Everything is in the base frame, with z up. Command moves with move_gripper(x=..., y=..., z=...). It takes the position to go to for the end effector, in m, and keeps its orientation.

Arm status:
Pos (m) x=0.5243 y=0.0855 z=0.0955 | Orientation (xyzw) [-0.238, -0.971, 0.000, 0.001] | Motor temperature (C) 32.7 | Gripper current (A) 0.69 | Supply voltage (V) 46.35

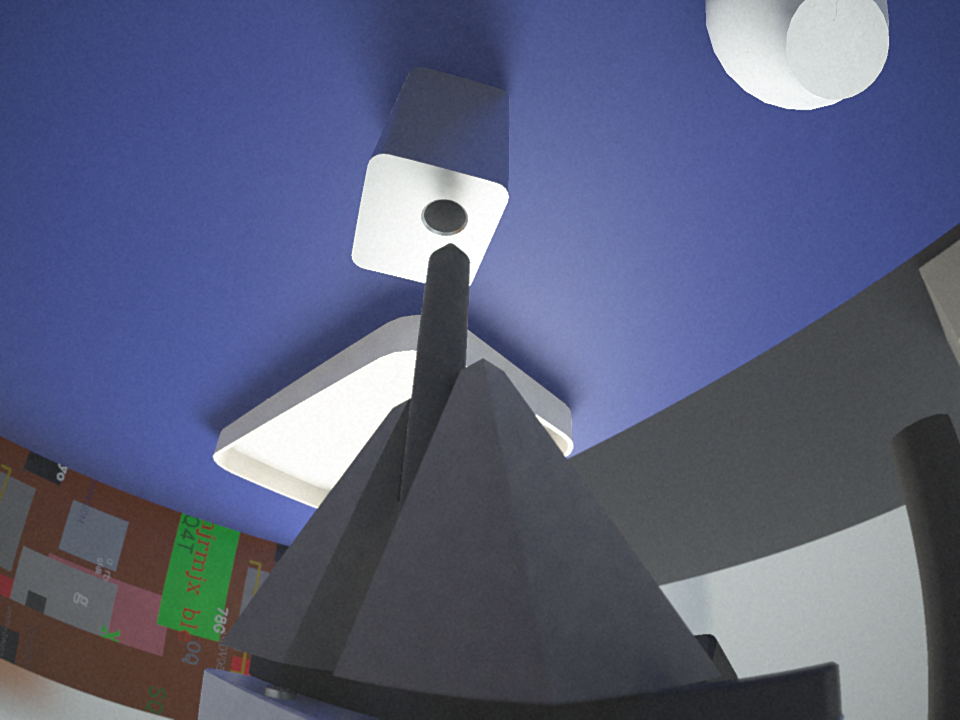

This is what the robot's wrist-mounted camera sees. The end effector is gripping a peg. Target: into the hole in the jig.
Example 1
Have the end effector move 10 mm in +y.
move_gripper(x=0.5243, y=0.0955, z=0.0955)

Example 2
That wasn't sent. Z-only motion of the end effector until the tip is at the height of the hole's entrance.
move_gripper(x=0.5243, y=0.0855, z=0.0907)
